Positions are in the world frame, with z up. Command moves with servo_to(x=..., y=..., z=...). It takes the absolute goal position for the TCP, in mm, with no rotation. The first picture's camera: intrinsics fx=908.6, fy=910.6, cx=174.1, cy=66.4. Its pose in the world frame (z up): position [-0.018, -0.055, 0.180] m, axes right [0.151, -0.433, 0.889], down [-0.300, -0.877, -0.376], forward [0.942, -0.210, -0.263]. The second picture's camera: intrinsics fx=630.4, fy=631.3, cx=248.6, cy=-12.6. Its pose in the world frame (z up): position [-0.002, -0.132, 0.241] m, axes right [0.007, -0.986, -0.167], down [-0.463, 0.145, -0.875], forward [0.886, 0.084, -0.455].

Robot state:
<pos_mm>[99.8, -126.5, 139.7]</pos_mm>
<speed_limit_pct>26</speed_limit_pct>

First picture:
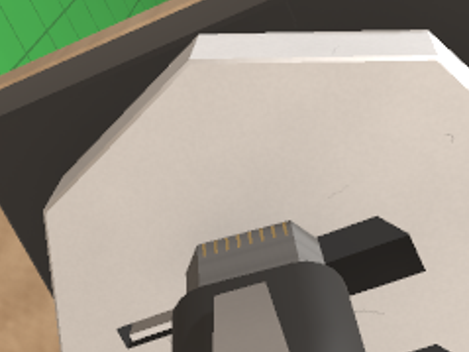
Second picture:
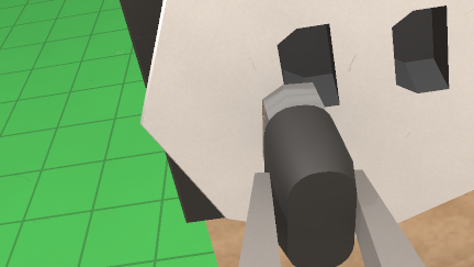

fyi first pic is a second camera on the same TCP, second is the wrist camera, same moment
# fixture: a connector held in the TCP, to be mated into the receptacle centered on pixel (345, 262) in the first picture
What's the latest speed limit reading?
26%
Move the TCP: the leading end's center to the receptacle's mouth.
servo_to(x=102.2, y=-133.7, z=153.7)
